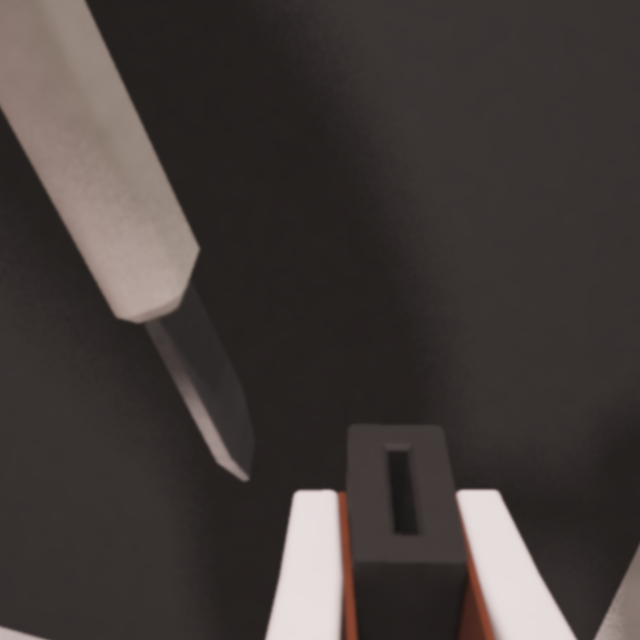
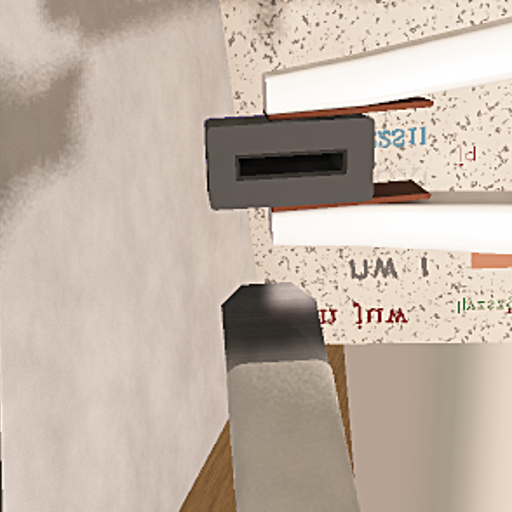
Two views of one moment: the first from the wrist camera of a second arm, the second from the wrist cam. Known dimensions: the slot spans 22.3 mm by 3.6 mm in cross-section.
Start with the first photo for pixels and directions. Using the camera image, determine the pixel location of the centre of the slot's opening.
(402, 486)
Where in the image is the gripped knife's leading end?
(249, 460)
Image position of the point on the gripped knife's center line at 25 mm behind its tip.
(186, 334)
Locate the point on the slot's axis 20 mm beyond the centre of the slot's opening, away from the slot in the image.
(411, 379)
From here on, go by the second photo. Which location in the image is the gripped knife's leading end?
(265, 285)
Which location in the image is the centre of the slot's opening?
(291, 164)
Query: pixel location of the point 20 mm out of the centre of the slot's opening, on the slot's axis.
(302, 177)
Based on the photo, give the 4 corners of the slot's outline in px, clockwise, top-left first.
(239, 159), (343, 152), (343, 170), (239, 176)
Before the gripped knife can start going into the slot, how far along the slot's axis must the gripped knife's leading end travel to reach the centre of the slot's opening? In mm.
0.4 mm
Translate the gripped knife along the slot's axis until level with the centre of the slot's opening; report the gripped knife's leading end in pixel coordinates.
(265, 285)
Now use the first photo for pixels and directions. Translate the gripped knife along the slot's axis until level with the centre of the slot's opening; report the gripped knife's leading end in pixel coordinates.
(249, 461)
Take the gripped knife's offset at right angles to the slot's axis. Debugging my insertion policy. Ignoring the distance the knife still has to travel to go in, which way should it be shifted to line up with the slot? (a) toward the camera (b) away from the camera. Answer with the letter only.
a
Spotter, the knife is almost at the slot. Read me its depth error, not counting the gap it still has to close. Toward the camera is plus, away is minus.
-6.0 mm
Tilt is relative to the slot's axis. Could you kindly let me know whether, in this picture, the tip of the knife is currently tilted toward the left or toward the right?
The tip is tilted toward the right.
